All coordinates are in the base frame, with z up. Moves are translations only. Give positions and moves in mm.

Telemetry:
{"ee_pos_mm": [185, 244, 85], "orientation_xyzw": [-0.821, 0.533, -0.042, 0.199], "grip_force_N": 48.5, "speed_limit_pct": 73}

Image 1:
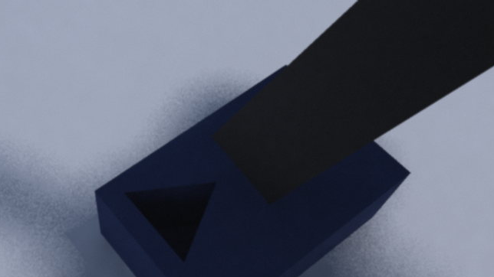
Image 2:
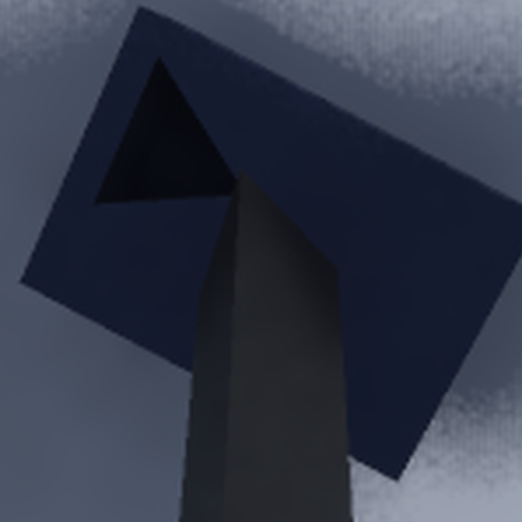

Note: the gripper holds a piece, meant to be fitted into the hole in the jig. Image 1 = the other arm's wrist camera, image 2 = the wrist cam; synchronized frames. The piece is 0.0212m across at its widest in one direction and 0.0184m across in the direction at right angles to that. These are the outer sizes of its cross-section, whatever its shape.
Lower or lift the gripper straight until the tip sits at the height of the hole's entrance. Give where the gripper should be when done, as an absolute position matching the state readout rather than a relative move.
[185, 244, 75]
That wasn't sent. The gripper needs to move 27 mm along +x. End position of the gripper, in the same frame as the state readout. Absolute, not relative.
[212, 244, 85]
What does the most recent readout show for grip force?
48.5 N
